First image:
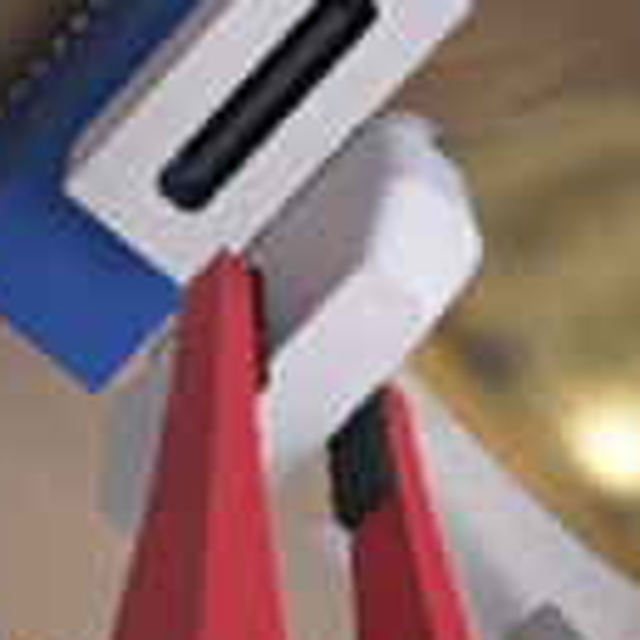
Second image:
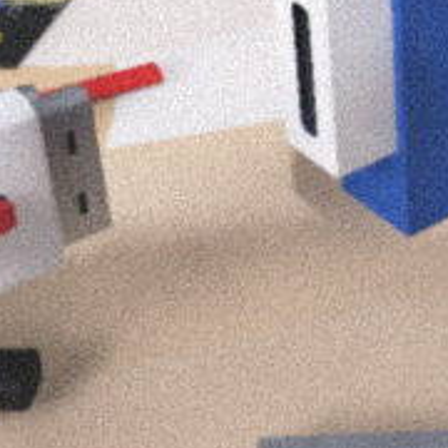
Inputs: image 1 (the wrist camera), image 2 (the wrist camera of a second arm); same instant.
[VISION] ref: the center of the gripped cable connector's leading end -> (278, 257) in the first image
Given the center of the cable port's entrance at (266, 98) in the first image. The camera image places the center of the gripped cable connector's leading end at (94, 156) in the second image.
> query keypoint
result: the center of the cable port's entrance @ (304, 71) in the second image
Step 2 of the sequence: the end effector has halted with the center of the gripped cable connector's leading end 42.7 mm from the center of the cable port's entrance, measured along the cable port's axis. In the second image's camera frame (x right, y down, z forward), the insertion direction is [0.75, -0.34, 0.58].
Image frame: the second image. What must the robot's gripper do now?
It's lined up and straight, so guide it straight in.
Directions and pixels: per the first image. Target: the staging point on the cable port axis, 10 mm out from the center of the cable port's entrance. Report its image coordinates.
(268, 129)
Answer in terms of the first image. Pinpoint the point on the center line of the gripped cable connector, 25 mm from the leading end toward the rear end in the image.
(286, 387)
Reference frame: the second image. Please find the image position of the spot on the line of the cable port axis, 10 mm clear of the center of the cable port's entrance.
(259, 89)
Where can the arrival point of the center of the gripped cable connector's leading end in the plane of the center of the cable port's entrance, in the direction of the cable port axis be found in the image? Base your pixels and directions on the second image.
(305, 71)
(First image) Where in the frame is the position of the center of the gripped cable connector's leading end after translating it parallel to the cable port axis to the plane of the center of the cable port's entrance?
(268, 99)
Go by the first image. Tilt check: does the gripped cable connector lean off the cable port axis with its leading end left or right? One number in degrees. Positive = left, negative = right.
0
